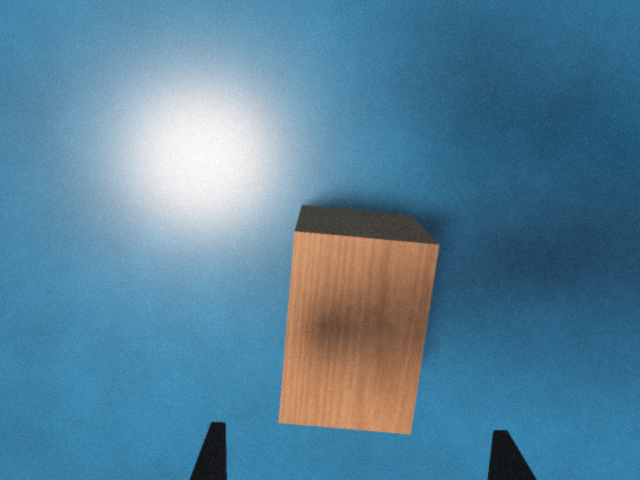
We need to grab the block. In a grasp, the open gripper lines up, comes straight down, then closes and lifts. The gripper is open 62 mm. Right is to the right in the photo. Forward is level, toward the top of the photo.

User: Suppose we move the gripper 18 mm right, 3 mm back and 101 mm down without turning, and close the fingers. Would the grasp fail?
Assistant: Yes

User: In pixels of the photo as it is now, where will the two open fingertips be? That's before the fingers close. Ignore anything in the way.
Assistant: (312, 314) and (455, 318)

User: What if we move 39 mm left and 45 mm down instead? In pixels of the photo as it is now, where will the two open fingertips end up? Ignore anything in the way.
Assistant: (132, 369) and (323, 374)

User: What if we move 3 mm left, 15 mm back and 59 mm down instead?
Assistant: (250, 387) and (423, 392)

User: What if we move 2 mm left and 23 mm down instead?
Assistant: (234, 406) and (454, 413)

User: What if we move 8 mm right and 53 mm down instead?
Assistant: (278, 358) and (461, 363)
